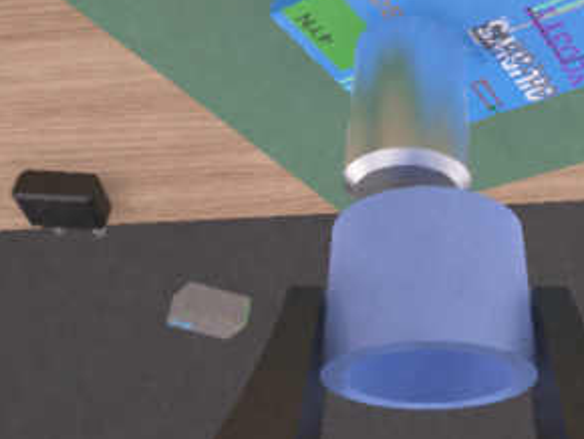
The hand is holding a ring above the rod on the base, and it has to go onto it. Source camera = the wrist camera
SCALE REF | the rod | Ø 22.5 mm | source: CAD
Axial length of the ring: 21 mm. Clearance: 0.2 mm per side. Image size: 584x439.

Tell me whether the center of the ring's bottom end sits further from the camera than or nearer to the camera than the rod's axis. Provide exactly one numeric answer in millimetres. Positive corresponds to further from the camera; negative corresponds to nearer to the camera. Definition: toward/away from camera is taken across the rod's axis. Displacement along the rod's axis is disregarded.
-7.1

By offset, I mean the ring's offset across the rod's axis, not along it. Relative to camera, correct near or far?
Far

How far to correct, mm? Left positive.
3.4 mm

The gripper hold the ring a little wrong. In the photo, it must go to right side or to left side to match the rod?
Left side

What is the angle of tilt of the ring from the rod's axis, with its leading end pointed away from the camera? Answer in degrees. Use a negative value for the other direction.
0
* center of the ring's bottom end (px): (427, 234)
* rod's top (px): (406, 193)
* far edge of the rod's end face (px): (407, 219)
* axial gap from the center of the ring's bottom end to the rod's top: 11.1 mm
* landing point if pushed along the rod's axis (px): (427, 172)
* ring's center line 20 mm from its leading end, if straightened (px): (426, 370)
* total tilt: 1°
